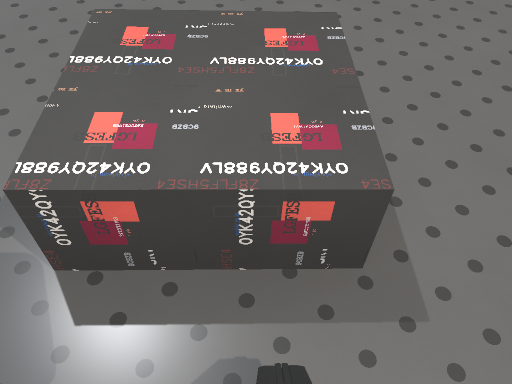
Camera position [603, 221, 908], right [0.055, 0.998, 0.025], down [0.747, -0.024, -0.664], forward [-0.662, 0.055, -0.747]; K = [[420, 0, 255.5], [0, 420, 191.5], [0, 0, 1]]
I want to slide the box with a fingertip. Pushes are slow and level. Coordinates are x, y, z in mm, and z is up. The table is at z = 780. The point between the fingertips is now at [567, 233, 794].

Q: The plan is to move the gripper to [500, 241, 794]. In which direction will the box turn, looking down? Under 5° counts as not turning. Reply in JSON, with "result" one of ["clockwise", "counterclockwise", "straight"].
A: {"result": "counterclockwise"}

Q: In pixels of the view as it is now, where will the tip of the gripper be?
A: [286, 185]

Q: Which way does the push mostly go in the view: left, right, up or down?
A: up

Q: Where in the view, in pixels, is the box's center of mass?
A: [213, 124]
